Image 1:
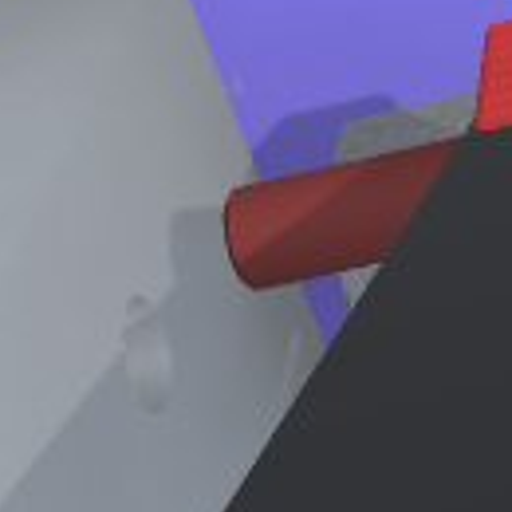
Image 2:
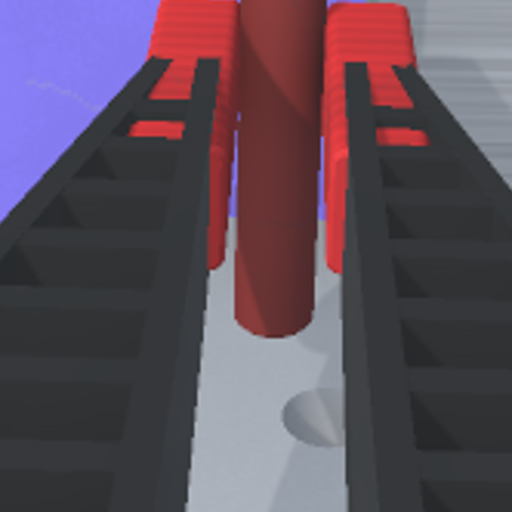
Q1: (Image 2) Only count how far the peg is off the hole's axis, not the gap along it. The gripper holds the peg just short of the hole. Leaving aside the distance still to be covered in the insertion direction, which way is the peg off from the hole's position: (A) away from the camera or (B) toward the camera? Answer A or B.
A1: A
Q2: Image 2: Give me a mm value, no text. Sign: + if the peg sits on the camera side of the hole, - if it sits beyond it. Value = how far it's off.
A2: -4.5
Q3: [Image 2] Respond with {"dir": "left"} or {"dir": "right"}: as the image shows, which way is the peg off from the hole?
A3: {"dir": "left"}
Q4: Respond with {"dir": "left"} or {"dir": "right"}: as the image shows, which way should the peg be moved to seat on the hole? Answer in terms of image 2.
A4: {"dir": "right"}
